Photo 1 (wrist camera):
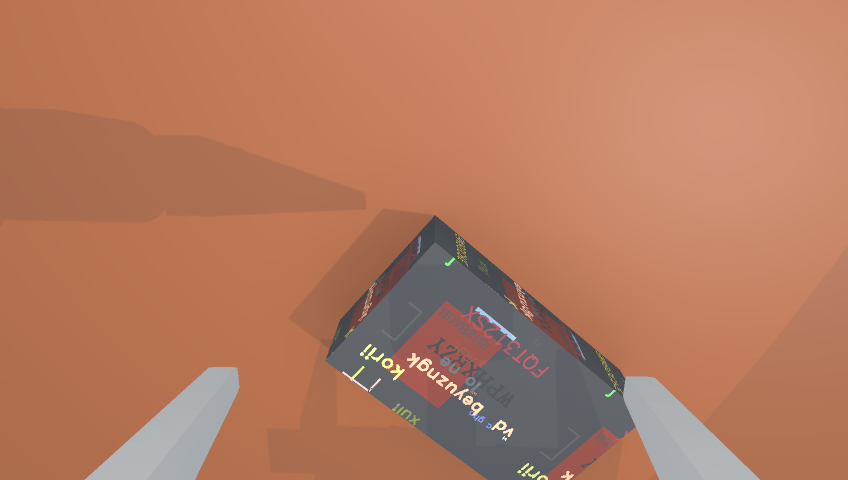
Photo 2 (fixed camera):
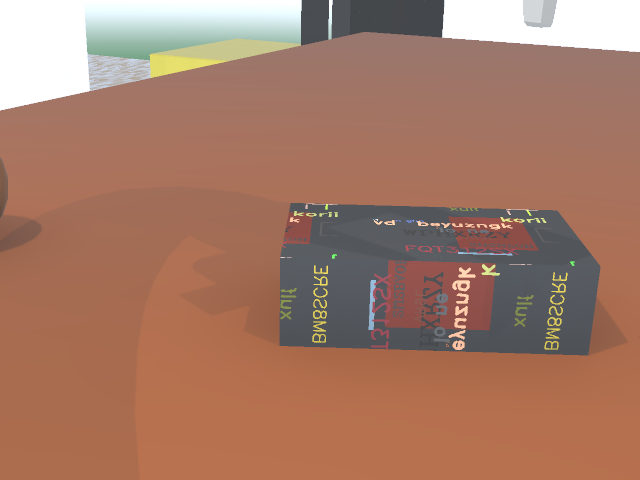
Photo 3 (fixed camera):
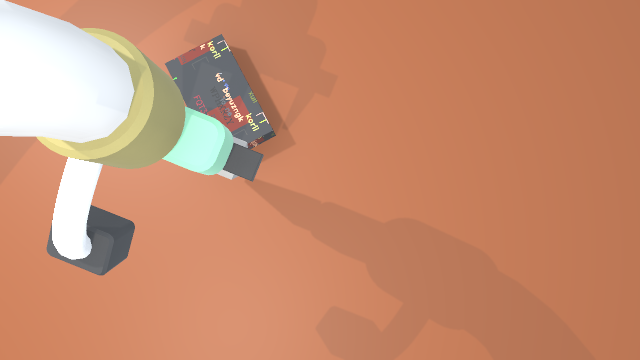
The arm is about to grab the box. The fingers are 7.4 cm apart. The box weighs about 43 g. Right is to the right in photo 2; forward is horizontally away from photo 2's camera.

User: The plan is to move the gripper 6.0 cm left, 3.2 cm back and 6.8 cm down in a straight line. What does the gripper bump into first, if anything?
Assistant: Nothing
